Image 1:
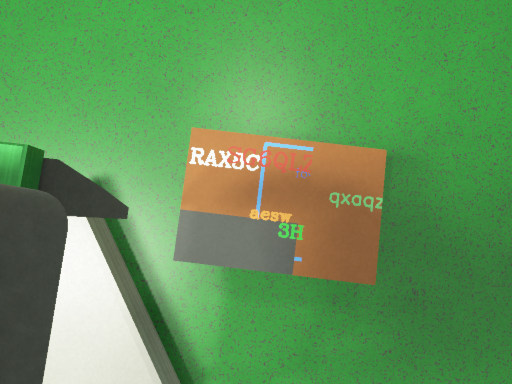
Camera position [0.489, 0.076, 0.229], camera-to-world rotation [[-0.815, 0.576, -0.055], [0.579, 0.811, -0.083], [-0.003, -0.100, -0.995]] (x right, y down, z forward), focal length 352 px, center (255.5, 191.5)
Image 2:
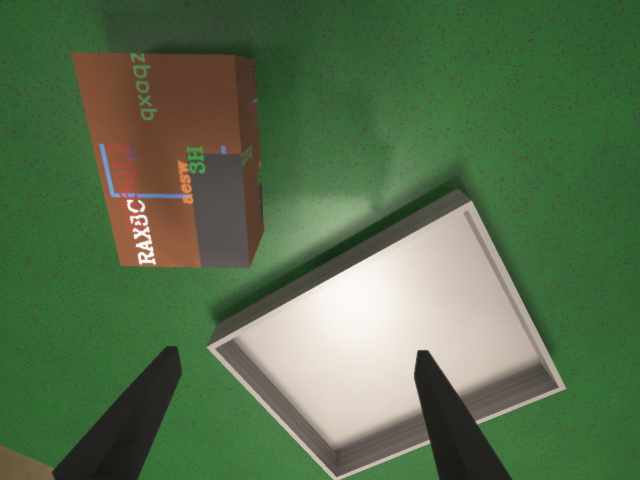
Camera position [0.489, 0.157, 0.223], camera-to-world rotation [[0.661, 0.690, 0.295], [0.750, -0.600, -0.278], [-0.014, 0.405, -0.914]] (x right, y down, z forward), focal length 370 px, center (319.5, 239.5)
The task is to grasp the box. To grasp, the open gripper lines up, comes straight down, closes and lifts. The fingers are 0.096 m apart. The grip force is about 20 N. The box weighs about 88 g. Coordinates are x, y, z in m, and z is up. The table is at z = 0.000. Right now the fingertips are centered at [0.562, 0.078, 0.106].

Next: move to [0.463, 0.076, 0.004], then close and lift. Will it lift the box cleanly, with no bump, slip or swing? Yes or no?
Yes

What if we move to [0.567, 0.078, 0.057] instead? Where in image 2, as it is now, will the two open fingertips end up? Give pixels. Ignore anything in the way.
[221, 302] and [401, 304]
